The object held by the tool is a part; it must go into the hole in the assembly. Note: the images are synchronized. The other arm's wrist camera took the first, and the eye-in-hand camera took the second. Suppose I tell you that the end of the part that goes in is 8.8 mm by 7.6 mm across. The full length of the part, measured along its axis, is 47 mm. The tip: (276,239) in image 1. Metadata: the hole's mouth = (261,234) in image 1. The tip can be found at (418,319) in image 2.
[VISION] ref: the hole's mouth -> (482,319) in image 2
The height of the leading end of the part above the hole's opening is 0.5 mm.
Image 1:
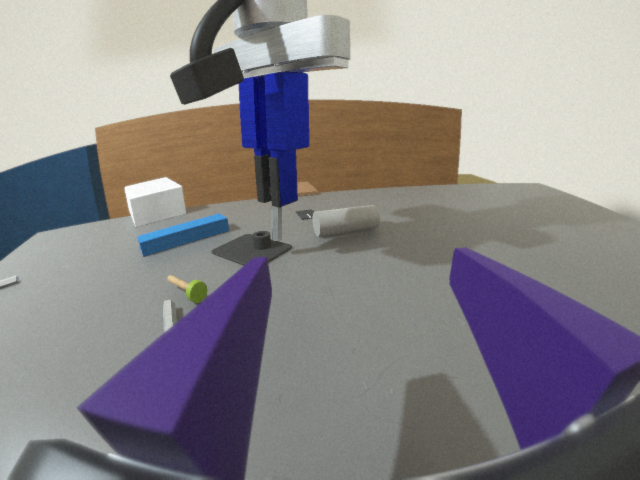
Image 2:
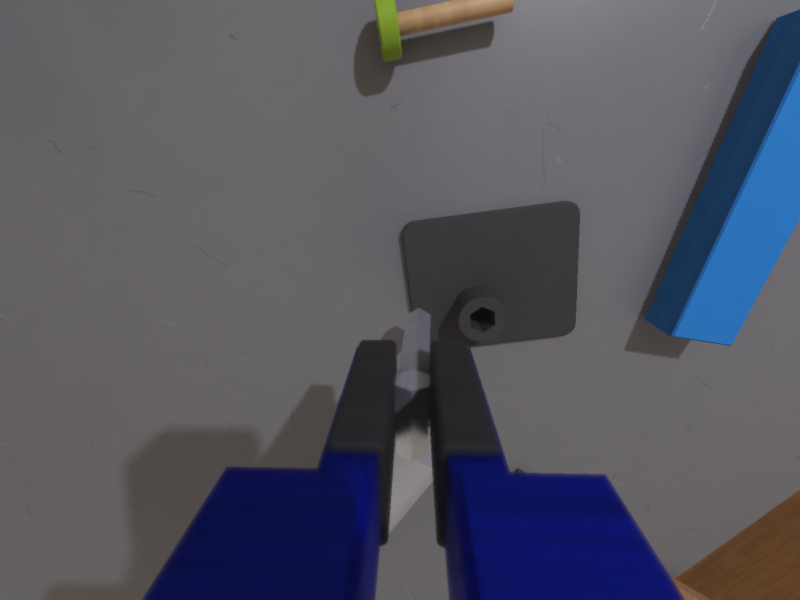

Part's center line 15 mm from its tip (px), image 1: (276,222)
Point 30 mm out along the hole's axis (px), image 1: (257,201)
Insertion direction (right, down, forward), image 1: [0.02, 0.92, 0.40]
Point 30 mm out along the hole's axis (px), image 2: (507,366)
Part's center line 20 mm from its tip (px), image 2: (416,348)
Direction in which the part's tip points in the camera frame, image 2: [0.08, -0.36, 0.93]
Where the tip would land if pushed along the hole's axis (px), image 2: (418,319)
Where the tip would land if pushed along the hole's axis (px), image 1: (277,240)

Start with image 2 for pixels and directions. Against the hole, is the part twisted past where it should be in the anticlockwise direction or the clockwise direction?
clockwise

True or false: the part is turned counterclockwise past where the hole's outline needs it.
False

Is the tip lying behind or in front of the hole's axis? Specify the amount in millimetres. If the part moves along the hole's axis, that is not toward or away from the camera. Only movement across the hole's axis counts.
In front, 7.5 mm

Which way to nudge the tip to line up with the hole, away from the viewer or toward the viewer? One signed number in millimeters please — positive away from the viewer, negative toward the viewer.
7.5

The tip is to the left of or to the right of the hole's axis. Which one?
Left

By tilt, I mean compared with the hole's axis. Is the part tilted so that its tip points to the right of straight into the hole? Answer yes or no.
yes

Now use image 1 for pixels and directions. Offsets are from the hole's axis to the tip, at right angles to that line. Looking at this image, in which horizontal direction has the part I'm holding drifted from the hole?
To the right.
